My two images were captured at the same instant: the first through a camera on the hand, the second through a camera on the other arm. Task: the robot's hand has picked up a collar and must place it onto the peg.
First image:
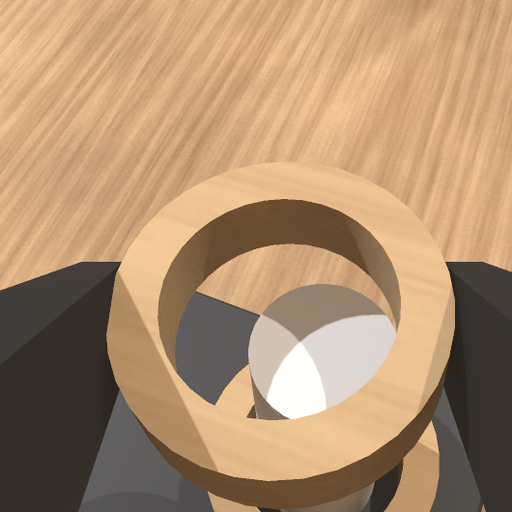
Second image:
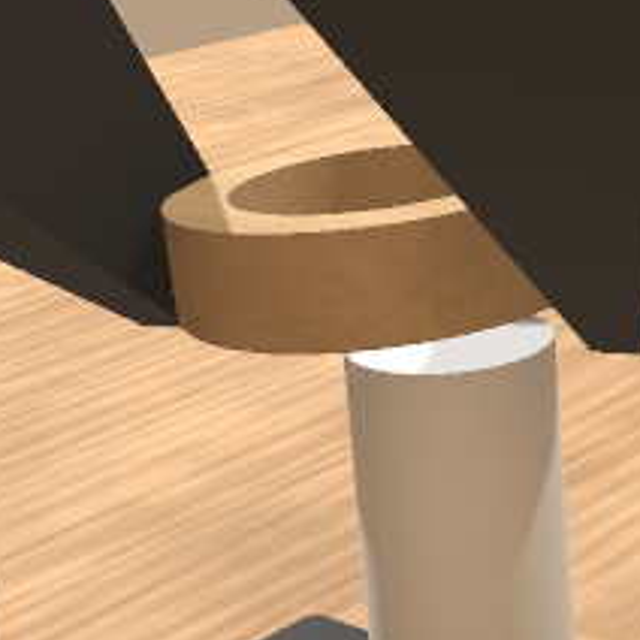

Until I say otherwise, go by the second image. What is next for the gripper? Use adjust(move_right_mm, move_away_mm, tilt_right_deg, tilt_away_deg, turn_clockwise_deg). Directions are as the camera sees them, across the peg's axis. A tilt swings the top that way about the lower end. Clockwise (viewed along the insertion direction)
adjust(5.9, -1.4, 3, -1, 0)
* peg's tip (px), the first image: (324, 351)
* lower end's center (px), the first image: (285, 339)
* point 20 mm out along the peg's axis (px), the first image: (326, 290)
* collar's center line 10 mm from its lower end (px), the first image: (279, 308)
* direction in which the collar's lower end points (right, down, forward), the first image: [0.08, 0.63, 0.77]
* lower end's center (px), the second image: (392, 286)
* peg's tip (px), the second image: (448, 338)
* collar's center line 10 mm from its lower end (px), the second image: (380, 201)
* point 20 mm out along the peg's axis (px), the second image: (435, 168)
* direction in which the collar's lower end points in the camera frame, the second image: [0.12, 0.97, 0.19]
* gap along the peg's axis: 6.3 mm
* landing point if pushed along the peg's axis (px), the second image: (396, 339)
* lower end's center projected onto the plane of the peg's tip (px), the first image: (286, 356)
